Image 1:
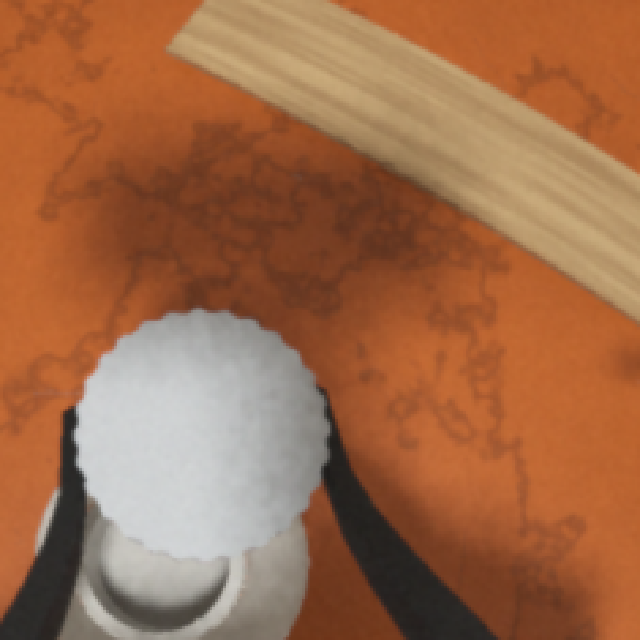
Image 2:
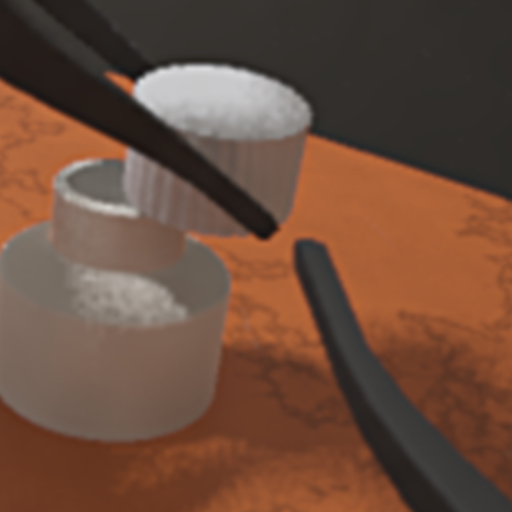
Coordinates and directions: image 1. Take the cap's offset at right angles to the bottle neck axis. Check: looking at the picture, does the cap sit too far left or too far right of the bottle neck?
Too far right
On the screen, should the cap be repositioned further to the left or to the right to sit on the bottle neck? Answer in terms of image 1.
It should be repositioned further to the left.
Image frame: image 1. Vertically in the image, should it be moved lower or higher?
Lower
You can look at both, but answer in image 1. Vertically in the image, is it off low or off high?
High
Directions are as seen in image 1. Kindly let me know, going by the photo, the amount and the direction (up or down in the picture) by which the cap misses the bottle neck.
Up, 15.1 mm
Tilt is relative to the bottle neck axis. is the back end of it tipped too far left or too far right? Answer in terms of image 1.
right
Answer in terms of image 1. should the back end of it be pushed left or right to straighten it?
left
